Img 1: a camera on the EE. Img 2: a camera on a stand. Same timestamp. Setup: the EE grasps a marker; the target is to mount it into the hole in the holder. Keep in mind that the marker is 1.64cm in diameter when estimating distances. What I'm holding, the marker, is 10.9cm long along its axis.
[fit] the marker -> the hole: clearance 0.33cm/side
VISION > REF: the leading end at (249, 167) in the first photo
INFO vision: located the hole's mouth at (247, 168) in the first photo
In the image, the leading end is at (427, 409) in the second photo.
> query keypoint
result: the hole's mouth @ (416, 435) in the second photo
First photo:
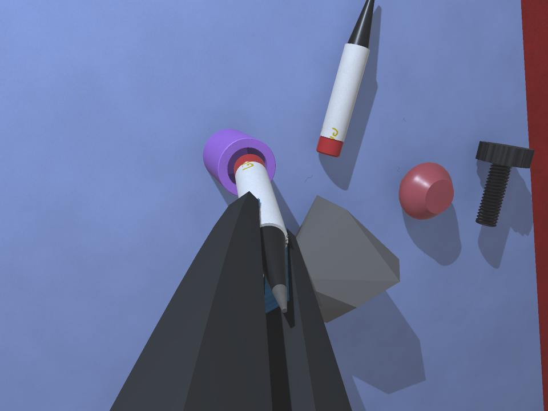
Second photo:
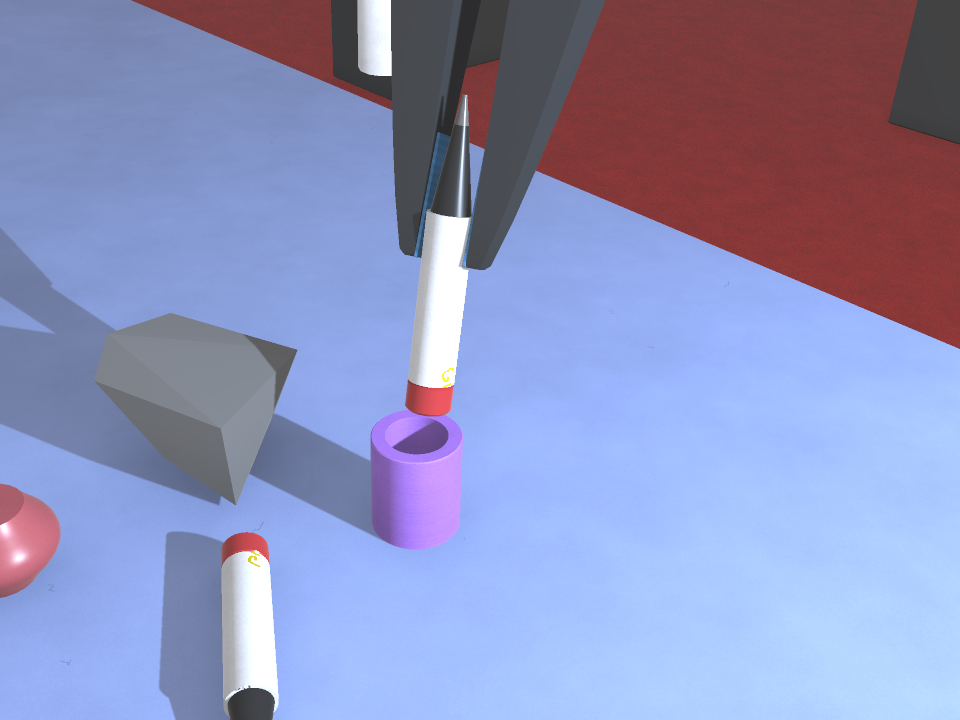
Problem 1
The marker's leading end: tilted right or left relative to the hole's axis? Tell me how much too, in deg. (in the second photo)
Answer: left, 6 degrees
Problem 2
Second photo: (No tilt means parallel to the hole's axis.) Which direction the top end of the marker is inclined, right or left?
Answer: It is inclined to the right.
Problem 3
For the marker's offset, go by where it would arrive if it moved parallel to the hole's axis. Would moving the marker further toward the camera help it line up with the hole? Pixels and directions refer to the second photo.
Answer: No
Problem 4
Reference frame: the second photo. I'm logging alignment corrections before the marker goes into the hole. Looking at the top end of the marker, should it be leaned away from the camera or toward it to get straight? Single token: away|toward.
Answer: toward
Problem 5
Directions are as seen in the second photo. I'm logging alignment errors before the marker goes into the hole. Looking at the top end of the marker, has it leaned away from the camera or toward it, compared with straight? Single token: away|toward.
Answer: away
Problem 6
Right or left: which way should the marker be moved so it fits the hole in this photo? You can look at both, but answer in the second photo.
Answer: left
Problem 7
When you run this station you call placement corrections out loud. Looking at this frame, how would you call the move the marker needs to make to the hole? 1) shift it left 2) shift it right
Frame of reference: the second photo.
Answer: 1
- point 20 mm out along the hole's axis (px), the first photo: (259, 176)
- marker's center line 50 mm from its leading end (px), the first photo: (261, 215)
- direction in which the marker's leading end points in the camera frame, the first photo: [-0.15, -0.47, 0.87]
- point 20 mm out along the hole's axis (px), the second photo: (417, 389)
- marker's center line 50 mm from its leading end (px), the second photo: (443, 272)
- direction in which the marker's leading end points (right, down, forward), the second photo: [-0.13, 0.95, 0.29]
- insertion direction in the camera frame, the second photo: [-0.04, 0.85, 0.53]
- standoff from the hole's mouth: 12.3 mm
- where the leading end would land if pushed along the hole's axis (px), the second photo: (427, 437)
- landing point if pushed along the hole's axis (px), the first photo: (242, 163)
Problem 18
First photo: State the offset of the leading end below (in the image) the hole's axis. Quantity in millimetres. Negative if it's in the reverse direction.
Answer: -2.9
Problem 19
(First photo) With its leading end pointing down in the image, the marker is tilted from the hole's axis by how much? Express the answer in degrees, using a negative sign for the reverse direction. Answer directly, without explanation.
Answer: -11
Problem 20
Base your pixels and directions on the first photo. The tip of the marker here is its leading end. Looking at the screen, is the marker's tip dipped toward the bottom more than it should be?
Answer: No
